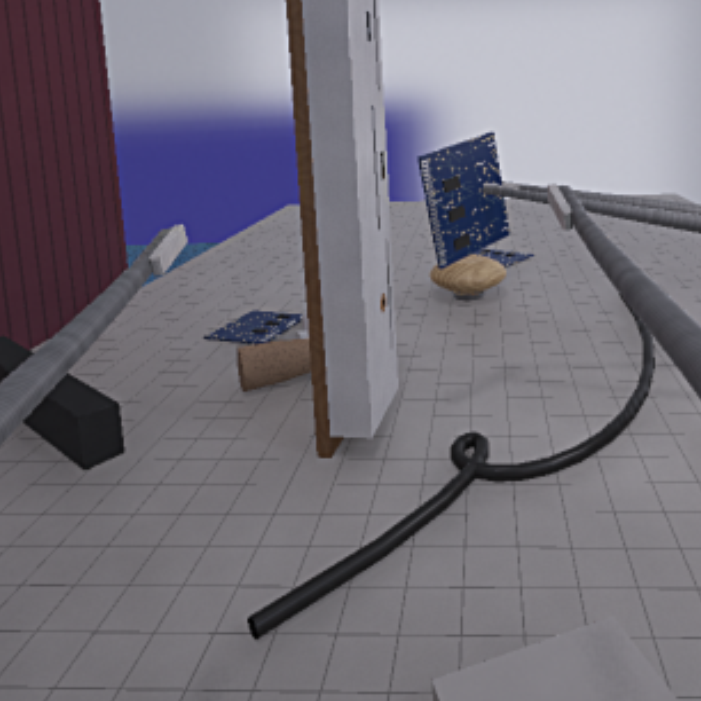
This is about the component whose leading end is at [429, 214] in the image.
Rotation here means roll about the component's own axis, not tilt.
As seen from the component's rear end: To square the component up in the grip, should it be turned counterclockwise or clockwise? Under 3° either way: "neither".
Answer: clockwise

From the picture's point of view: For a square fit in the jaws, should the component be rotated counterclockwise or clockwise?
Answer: counterclockwise
